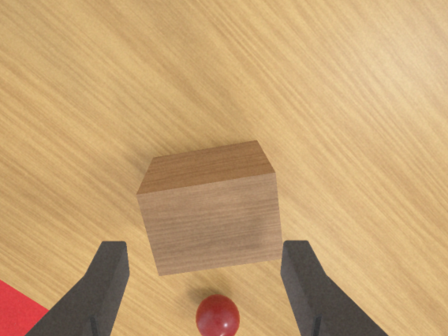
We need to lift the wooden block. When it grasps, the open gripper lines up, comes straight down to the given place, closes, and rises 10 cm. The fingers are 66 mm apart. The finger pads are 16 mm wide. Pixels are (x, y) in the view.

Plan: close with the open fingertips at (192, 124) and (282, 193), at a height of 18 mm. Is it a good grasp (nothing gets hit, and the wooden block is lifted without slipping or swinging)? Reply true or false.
false
